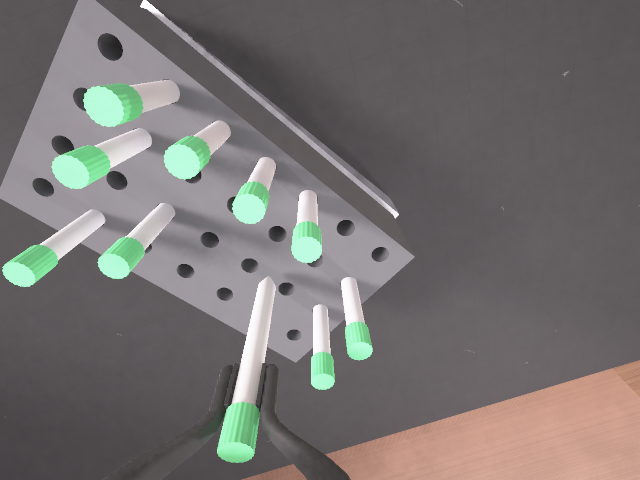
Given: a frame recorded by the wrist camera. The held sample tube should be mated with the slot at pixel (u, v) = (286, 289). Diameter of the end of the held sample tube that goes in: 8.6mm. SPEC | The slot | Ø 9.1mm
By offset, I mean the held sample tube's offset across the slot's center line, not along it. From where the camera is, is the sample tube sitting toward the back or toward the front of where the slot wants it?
front
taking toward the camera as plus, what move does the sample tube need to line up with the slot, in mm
-10.7 mm
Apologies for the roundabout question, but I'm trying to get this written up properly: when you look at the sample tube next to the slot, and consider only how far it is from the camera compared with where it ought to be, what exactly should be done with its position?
Move it farther from the camera
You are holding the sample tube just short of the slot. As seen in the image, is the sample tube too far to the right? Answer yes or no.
No
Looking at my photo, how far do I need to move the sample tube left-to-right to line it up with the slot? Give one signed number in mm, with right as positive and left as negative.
+10.2 mm
